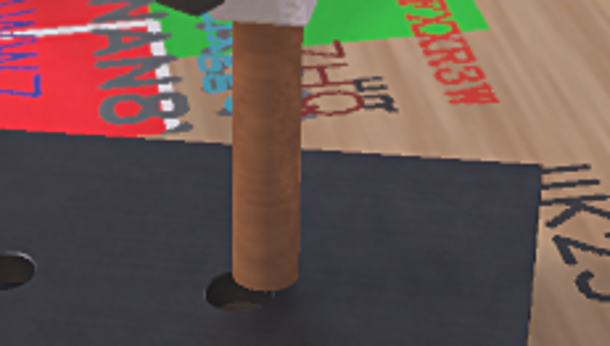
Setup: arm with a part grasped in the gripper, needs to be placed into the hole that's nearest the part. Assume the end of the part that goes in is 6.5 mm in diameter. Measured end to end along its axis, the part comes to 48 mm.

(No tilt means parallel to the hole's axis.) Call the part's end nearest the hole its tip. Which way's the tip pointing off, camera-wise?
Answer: Toward the camera.
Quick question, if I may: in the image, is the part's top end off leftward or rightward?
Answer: It is off 2° rightward.
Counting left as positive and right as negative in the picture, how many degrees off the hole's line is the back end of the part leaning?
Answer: -2°
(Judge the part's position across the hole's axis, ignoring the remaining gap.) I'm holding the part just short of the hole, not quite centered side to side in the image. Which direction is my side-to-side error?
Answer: Rightward.
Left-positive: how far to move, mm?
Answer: 2.7 mm
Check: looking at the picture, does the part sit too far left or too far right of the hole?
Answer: Too far right
